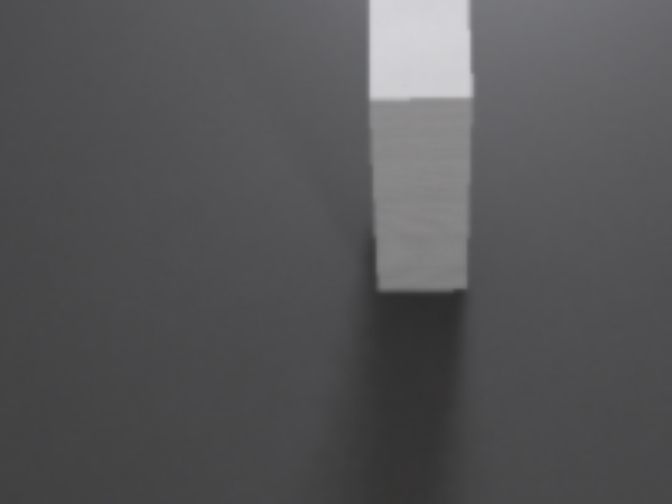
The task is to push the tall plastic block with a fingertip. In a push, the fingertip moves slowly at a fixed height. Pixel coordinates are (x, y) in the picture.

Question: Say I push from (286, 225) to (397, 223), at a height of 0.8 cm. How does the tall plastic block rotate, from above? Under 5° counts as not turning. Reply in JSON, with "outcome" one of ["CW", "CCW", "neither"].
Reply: {"outcome": "neither"}
